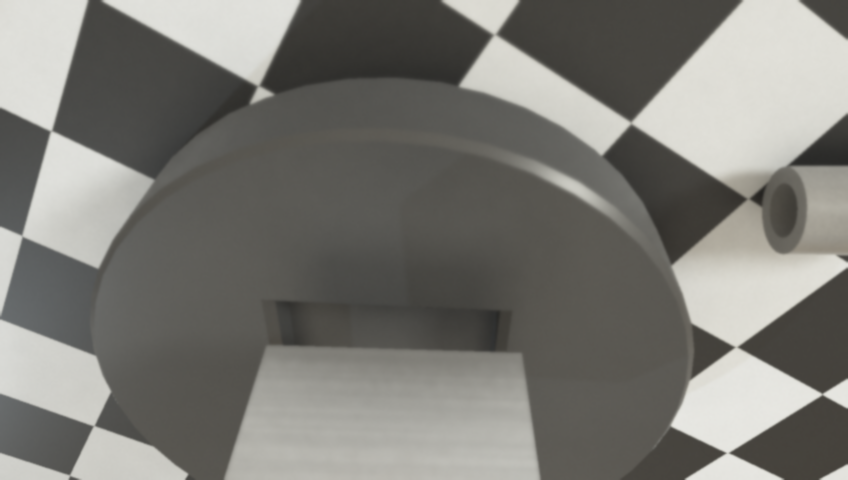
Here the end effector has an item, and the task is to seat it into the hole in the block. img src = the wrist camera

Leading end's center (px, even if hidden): [394, 429]
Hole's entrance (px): [388, 387]
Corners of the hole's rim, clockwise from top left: [272, 307], [500, 317], [483, 452], [296, 443]
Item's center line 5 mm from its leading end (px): [393, 451]
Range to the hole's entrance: 14.0 cm
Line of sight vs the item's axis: 52 deg
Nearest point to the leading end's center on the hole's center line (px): [381, 445]
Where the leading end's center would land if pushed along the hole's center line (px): [400, 370]

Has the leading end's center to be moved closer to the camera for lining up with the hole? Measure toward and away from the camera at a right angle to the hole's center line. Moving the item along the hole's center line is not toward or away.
No

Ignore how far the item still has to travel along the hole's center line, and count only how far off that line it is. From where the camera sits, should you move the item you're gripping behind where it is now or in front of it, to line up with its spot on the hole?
Behind

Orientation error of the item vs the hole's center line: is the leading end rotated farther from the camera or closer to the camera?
Farther

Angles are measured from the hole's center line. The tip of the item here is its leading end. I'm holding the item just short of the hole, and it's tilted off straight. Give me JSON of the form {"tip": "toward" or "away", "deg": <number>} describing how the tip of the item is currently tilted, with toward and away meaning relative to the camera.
{"tip": "away", "deg": 3}
